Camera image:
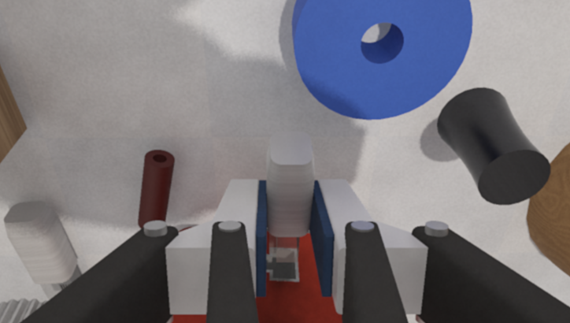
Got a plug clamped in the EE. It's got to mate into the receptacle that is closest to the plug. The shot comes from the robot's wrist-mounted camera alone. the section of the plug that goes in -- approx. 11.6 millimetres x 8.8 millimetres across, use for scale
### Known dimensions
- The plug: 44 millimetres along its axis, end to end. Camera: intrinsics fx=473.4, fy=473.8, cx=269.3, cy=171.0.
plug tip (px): (286, 247)
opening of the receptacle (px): (283, 263)
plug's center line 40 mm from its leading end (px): (290, 158)
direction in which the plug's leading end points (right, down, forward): [0.00, 0.68, 0.73]
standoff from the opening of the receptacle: 7.8 mm
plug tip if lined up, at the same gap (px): (286, 247)
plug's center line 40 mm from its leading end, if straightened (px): (302, 141)
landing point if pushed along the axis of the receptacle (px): (284, 263)
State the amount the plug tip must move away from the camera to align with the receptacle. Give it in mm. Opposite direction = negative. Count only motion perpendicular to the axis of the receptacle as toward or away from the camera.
0.0
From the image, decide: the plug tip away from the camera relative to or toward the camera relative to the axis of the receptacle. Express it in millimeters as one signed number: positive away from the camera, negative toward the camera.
0.0
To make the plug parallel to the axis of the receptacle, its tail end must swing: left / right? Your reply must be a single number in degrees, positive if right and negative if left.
3.3
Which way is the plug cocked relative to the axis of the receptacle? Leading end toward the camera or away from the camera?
away
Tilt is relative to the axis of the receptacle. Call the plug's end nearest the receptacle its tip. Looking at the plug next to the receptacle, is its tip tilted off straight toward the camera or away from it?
Its tip is tilted off away from the camera.
